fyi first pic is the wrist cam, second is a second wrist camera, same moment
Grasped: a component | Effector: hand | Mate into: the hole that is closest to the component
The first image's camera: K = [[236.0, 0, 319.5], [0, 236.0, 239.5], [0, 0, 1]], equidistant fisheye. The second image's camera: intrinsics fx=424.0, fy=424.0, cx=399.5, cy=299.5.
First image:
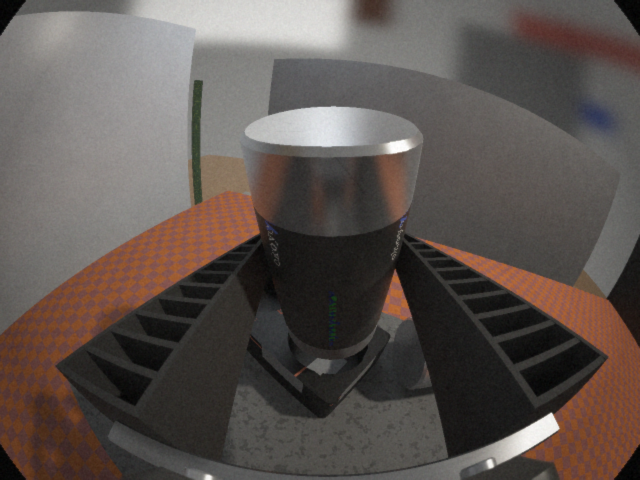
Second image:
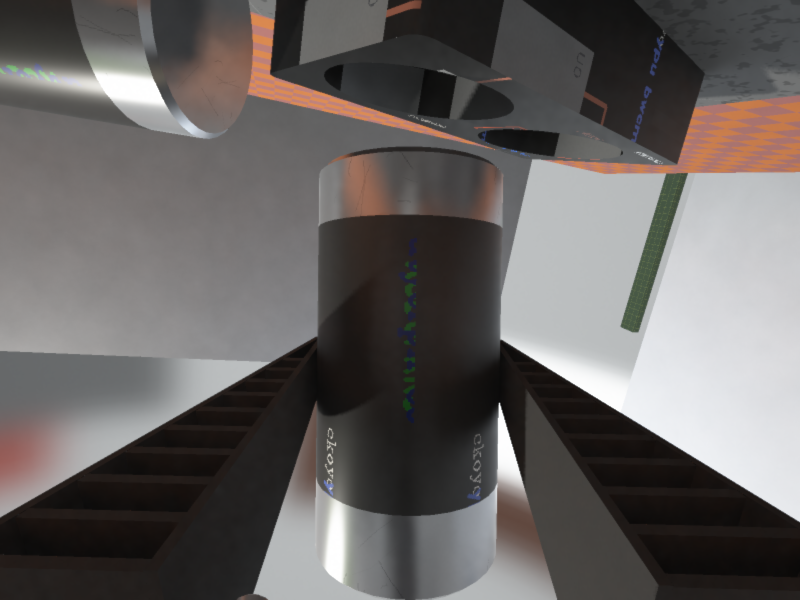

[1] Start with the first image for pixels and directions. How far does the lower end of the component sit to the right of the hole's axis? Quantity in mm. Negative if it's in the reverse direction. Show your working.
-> Leading end at (331, 319), hole at (328, 338)
Gap along the axis ≈ 25.5 mm
Pushed straight in, it lands at (326, 340)
Its miss has a component of 1.7 px to the left
Scale that way ≈ 1.3 px/mm
Offset = 1.7 / 1.3 = 1.3 mm
Answer: -1.3
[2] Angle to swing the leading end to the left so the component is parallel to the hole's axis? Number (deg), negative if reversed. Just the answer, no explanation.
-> 6
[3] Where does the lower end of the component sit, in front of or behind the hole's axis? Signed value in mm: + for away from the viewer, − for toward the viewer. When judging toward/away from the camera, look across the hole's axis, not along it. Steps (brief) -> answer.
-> The first image: leading end at (331, 319), hole at (328, 338)
The second image: leading end at (410, 175), hole at (418, 96)
Let g be the gap along the axis, d the offset away from the first image's camera, and s the offset to the right in the first image
s ≈ -1.3 mm
In the first image it looks 13.9 mm out along the axis: 0.61 g + 0.79 d = 13.9
In the second image it looks 24.5 mm out along the axis: 0.98 g + 0.21 d - 0.04 s = 24.5
Solving: g = 25.4 mm, d = -2.0 mm
Answer: -2.0
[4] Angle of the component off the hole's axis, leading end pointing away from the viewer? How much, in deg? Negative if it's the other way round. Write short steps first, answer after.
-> If it were straight, the component would be seen about 42° from end-on
It's seen about 29° from end-on
Its rear end leans 42 - 29 = 13° toward the viewer, so its leading end points away from the viewer
Answer: 13
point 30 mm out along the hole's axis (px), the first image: (335, 313)
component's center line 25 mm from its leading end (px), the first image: (331, 299)
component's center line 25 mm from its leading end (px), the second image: (409, 248)
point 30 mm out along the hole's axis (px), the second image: (404, 187)
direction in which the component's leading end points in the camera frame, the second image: [0.01, -1.00, -0.02]
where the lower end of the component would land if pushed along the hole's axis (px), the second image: (424, 95)
